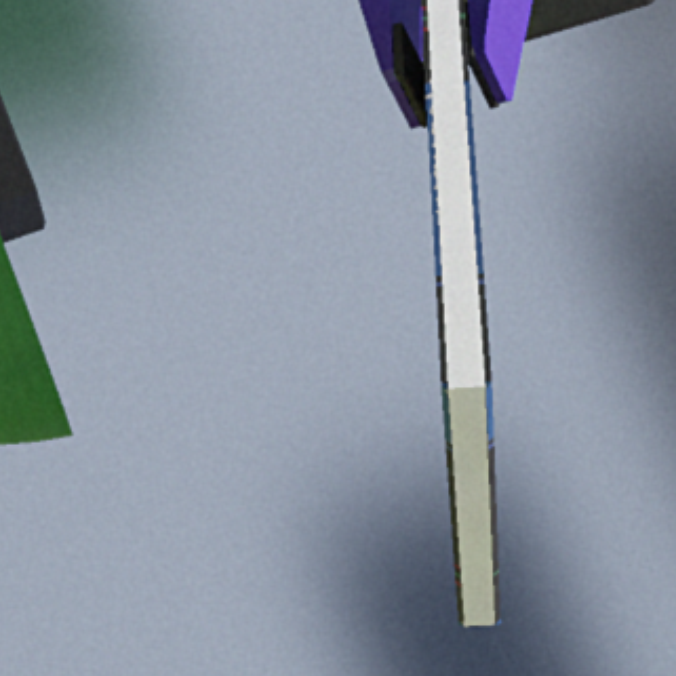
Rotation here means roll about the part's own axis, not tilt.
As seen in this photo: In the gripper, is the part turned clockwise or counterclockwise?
Clockwise

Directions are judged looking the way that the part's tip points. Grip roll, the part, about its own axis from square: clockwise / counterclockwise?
Counterclockwise

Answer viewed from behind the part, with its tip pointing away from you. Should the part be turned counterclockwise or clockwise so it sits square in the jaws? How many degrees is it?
Clockwise, 17 degrees

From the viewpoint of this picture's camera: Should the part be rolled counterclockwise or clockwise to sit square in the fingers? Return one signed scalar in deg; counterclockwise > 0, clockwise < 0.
+17
